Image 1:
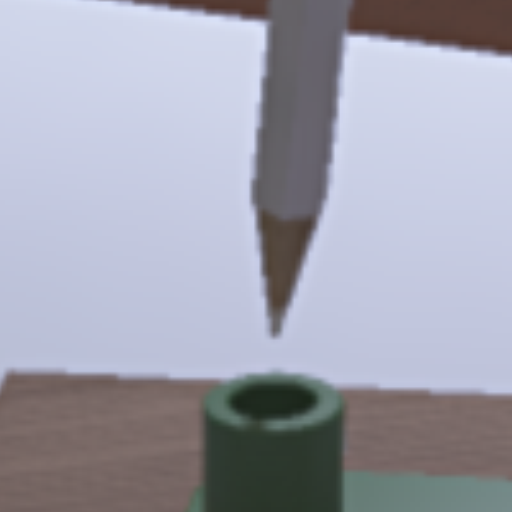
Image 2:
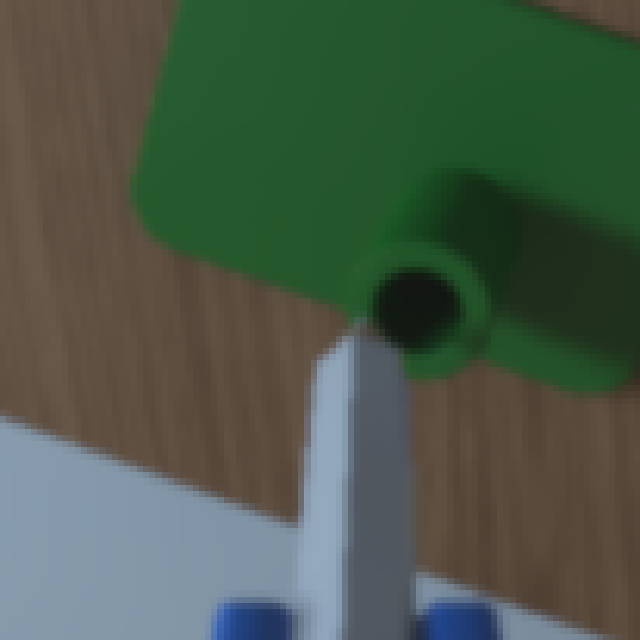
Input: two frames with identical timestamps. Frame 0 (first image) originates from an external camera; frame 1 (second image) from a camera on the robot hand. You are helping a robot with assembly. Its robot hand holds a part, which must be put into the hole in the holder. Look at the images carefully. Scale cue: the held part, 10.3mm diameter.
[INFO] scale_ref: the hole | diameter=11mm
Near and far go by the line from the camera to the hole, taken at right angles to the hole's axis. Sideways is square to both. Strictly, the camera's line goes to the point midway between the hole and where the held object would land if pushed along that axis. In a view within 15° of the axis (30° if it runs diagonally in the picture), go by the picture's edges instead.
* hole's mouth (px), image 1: x=273, y=400
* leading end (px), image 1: x=274, y=336
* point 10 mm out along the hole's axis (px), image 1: x=272, y=326
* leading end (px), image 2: x=364, y=321
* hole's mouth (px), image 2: x=418, y=313
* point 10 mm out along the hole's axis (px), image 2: x=404, y=344
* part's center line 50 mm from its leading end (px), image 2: x=360, y=485
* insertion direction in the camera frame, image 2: [0.18, -0.41, 0.89]
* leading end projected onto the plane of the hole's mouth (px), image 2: x=374, y=302
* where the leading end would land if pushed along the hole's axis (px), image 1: x=274, y=382

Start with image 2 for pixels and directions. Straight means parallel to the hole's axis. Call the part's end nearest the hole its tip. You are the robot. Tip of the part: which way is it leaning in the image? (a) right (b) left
b

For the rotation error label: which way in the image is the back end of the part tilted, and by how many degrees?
Right, 8°

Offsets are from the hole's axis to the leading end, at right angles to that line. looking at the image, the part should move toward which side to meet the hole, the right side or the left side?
the right side

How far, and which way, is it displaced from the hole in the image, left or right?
5.3 mm left

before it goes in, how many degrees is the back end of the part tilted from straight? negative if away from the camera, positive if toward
+8°

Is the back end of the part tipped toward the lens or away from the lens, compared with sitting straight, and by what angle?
Toward the lens, 8°

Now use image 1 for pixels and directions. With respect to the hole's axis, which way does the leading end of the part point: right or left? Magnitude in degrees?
left, 5°

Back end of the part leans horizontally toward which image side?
Right
